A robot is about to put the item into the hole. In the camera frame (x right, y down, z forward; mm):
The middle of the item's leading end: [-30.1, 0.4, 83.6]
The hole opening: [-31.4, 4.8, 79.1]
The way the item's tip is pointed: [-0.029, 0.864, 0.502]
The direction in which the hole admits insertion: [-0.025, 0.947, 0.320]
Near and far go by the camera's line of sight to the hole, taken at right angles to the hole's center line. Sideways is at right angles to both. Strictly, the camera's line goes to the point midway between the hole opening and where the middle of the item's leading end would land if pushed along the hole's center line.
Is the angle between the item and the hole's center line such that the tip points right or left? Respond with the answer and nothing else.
Right
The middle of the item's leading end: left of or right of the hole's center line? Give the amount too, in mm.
3.2 mm right
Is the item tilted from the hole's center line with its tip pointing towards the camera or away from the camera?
Away
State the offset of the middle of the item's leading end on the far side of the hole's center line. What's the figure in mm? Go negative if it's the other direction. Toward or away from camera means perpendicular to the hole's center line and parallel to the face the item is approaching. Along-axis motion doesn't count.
4.9
